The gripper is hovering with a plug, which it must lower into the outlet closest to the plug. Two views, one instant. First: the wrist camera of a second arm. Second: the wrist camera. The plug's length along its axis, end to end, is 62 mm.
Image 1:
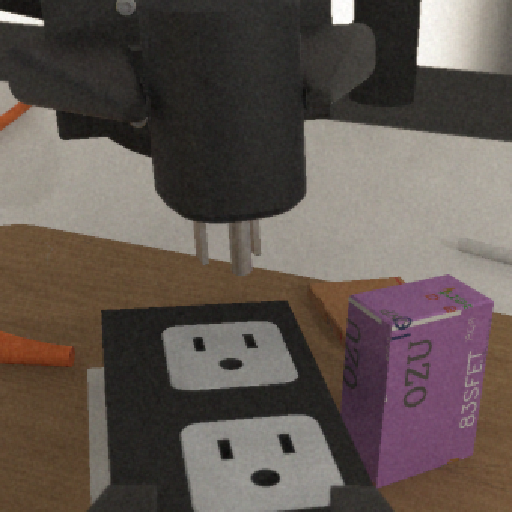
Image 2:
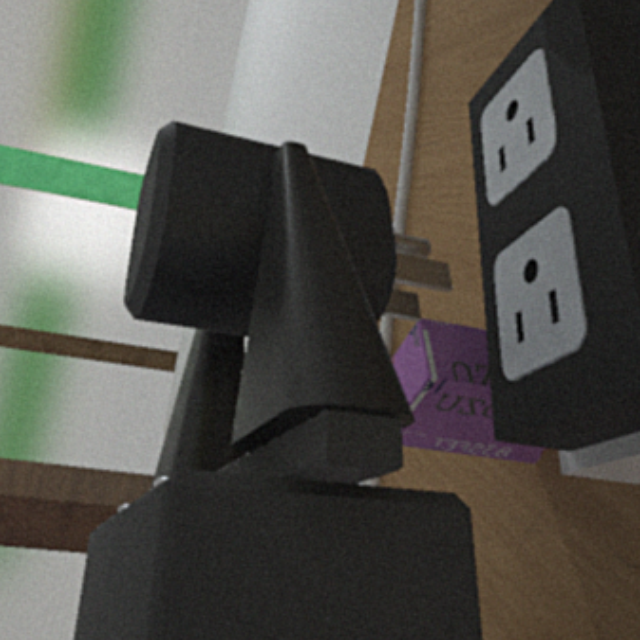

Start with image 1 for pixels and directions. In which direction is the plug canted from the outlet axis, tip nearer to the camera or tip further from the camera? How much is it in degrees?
Nearer, 2°

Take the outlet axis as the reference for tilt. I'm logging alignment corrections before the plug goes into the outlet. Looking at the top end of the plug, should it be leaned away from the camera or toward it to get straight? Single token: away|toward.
toward

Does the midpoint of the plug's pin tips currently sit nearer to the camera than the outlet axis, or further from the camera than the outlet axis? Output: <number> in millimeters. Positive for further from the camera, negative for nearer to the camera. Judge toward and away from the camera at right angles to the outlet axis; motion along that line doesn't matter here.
-1

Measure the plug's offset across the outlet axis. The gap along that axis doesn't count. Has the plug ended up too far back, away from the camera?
No

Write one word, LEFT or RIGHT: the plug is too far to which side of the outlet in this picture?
RIGHT

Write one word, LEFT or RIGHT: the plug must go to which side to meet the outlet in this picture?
LEFT

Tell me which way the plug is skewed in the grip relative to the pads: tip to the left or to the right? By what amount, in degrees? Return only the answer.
0°

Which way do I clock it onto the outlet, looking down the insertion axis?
Clockwise
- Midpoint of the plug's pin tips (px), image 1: (234, 263)
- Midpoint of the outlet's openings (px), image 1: (227, 352)
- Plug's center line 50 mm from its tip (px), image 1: (219, 46)
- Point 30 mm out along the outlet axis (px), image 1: (229, 238)
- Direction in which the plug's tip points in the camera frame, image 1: [0.02, 0.92, 0.38]
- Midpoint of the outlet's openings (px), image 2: (533, 295)
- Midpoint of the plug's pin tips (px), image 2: (430, 272)
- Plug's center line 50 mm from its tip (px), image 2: (202, 228)
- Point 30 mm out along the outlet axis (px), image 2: (407, 270)
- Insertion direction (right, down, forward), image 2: [0.96, 0.19, 0.22]
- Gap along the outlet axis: 24 mm
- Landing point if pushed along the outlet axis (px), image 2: (530, 292)
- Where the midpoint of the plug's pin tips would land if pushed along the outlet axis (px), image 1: (233, 354)
